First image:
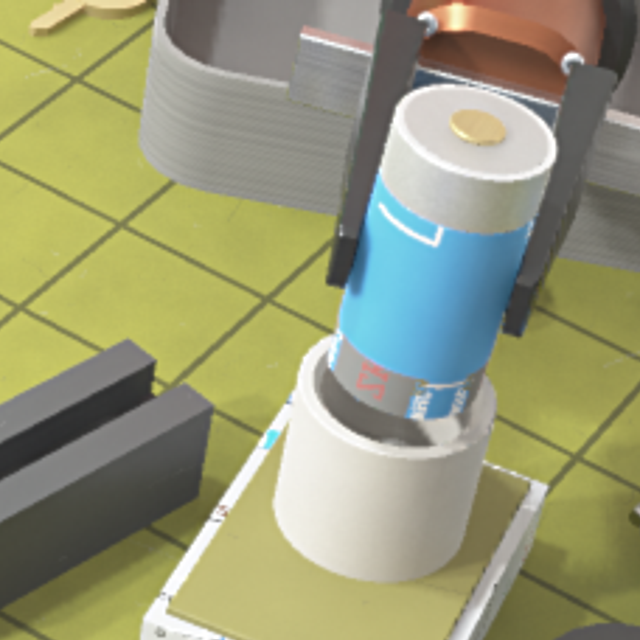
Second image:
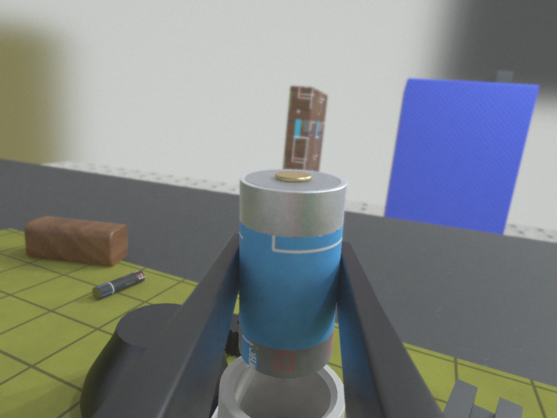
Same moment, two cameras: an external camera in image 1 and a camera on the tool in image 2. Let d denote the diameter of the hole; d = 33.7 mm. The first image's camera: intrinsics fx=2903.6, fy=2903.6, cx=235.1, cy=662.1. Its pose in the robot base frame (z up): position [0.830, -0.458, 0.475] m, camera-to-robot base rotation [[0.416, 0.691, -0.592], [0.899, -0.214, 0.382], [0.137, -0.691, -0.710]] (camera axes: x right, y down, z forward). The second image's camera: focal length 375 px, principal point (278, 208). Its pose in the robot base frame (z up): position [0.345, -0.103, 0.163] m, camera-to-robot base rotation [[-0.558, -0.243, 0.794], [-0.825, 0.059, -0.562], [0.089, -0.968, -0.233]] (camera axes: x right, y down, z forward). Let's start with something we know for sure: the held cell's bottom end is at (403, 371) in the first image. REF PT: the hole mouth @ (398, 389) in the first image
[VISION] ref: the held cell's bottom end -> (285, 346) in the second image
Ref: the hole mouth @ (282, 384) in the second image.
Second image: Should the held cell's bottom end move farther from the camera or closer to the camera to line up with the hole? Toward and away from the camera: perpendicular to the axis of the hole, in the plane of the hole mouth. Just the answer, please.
closer
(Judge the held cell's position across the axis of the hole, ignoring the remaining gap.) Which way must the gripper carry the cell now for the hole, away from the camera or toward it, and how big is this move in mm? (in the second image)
Toward the camera, 6.6 mm.
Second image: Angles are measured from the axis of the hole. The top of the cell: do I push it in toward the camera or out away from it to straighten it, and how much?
Out away from the camera, 3 degrees
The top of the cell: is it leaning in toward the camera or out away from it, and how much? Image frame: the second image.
In toward the camera, 3 degrees
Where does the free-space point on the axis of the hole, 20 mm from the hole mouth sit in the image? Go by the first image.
(415, 317)
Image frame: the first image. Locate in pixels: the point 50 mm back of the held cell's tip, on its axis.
(462, 176)
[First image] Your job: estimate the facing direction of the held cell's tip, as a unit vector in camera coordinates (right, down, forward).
[-0.20, 0.71, 0.67]
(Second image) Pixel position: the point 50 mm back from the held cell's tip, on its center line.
(291, 212)
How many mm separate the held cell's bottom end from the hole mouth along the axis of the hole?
10.7 mm
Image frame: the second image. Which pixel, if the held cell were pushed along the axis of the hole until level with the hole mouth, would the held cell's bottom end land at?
(282, 372)
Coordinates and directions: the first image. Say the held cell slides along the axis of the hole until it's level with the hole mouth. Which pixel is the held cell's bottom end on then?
(394, 408)
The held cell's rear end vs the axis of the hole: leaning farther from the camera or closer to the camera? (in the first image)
farther
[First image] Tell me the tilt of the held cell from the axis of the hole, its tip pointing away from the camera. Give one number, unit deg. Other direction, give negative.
-3
